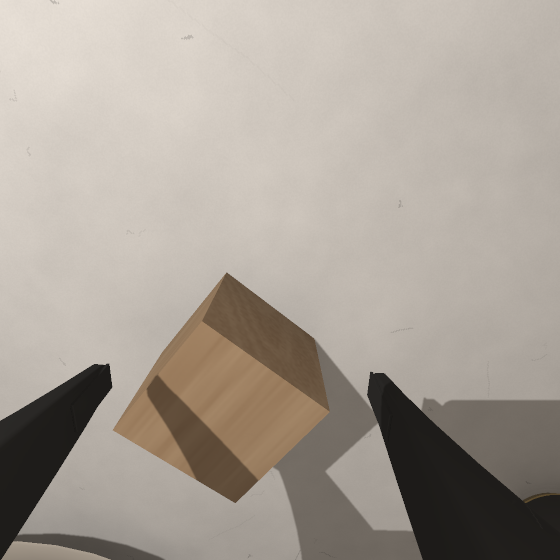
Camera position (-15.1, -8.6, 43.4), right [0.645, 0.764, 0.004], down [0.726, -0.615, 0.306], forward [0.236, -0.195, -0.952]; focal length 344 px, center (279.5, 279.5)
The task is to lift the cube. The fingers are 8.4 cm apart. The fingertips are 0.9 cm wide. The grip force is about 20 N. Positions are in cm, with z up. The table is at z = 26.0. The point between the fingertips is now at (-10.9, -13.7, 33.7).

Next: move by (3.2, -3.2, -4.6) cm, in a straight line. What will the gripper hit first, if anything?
The cube

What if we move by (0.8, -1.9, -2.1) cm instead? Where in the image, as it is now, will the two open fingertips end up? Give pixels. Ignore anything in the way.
(118, 384) and (328, 391)

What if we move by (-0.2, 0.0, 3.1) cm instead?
(44, 446) and (396, 456)

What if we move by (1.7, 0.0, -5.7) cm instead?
(189, 332) and (359, 337)

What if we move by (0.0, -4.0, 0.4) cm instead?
(26, 448) and (276, 455)

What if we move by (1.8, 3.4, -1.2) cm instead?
(228, 335) and (466, 343)

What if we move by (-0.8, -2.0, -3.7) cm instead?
(105, 339) and (299, 345)

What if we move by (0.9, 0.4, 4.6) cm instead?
(51, 526) and (465, 536)
